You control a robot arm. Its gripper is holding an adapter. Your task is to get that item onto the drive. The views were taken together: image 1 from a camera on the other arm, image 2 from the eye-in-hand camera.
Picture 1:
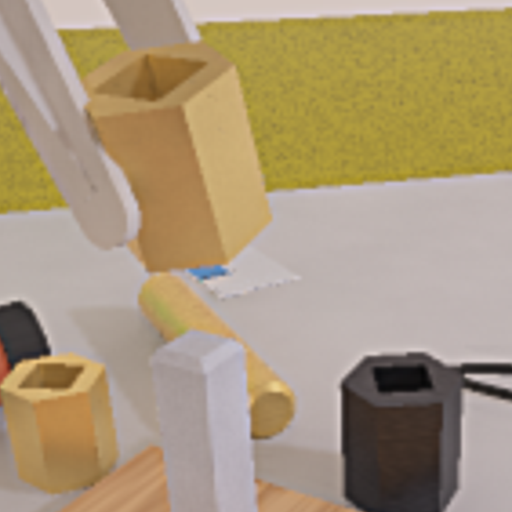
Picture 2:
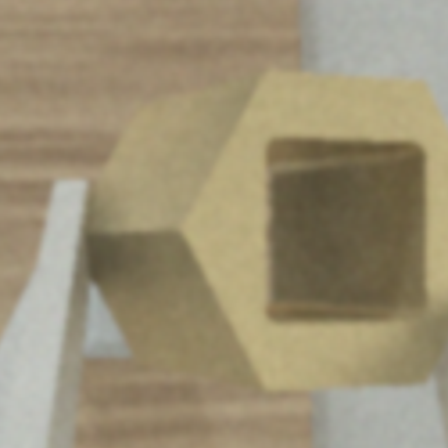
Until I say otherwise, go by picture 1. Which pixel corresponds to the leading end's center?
(197, 231)

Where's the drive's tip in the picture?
(196, 343)

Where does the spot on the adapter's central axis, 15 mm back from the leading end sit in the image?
(172, 150)

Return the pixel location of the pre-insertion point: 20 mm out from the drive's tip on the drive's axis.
(185, 239)

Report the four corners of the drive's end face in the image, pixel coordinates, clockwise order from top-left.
(155, 348), (191, 326), (236, 338), (202, 361)

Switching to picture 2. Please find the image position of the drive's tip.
(142, 296)

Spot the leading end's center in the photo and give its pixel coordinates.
(204, 236)

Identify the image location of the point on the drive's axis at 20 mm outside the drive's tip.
(162, 300)

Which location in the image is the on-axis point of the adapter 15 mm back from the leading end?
(276, 233)

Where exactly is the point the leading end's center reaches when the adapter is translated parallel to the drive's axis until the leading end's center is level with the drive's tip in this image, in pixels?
(174, 241)

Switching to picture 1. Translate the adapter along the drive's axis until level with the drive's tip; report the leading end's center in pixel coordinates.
(210, 358)

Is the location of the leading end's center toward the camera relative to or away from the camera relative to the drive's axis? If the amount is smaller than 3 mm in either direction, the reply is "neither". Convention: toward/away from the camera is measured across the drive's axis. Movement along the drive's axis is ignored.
Toward

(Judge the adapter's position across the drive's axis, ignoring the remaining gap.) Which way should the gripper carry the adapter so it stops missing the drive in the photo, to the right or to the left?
It should carry it to the left.

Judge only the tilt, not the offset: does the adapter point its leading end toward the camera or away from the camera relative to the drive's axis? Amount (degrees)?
11° away

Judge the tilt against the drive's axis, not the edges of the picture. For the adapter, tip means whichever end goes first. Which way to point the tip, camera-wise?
Toward the camera.

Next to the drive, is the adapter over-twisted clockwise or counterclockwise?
clockwise

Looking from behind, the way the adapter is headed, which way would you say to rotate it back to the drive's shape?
Counterclockwise.

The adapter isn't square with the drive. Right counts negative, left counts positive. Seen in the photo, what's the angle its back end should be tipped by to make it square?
-10°

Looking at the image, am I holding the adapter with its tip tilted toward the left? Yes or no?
No

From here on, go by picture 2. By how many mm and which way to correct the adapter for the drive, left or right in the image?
3.4 mm left
